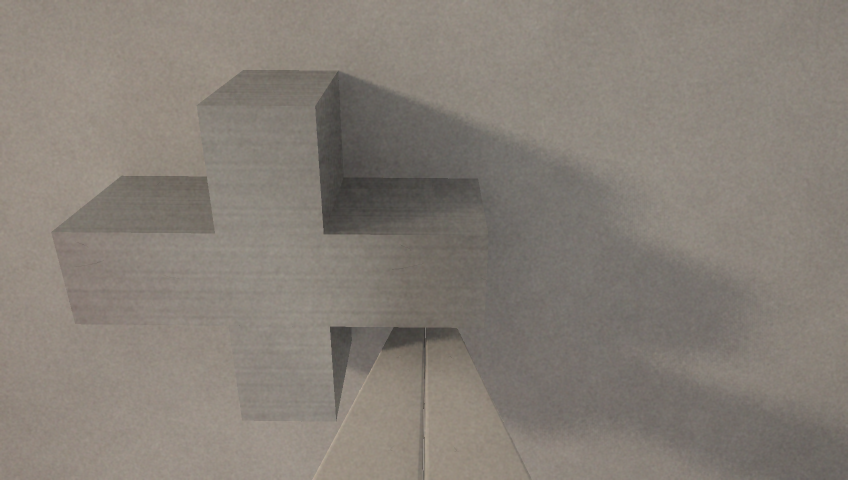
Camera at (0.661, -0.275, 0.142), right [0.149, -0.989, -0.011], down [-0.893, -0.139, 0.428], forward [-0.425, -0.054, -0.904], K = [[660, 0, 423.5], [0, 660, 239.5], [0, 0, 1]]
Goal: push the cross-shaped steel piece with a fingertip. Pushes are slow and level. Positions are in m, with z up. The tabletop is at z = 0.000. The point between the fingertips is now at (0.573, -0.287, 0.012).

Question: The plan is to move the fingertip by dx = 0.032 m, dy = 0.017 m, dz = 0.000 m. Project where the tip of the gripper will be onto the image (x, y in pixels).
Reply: (368, 207)

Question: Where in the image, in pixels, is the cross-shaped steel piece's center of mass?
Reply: (289, 246)

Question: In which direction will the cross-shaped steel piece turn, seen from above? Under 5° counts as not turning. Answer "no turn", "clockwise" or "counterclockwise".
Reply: counterclockwise

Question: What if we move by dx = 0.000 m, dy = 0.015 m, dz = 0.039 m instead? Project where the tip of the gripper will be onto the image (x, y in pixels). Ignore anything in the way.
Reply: (339, 457)

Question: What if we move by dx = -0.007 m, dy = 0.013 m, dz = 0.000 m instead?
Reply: (364, 359)
